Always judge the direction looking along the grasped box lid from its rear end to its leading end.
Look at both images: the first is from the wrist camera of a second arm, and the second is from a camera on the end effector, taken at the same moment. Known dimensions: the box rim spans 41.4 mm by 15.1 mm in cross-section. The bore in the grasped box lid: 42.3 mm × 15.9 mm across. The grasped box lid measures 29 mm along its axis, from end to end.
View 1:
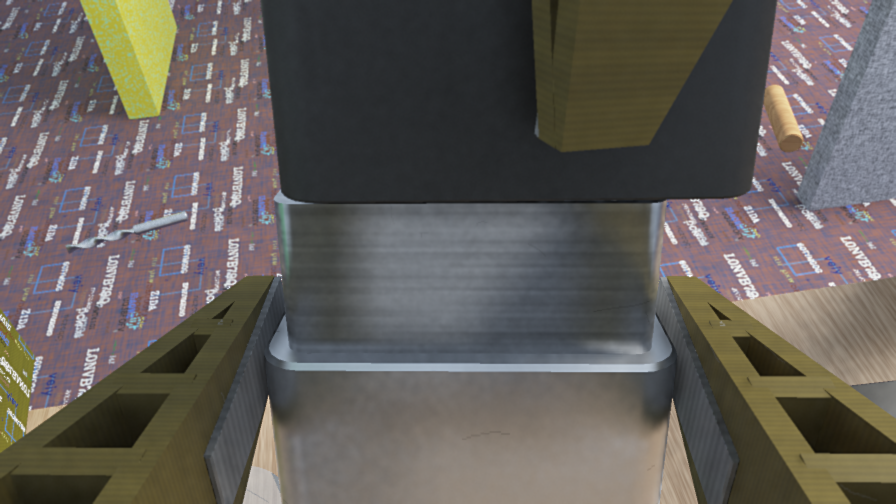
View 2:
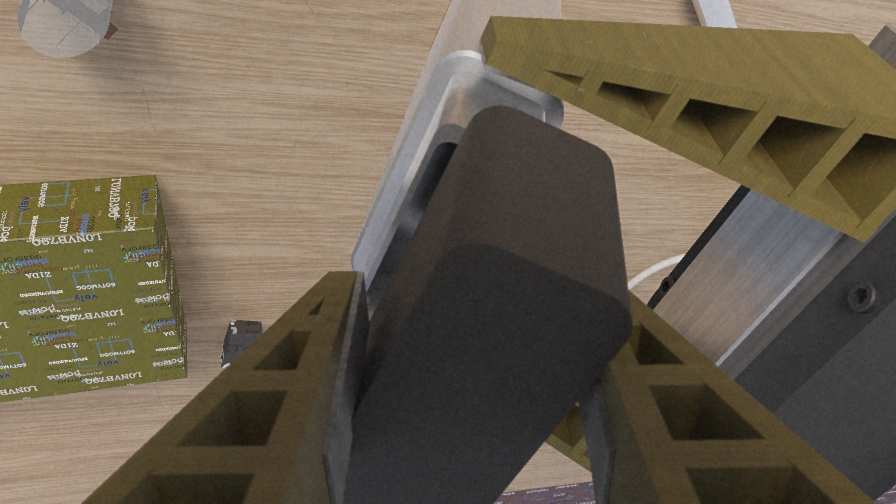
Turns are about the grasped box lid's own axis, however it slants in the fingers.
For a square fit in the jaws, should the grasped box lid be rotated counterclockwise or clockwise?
counterclockwise
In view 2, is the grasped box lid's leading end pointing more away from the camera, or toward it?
away
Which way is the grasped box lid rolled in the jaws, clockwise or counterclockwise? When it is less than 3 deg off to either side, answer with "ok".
clockwise
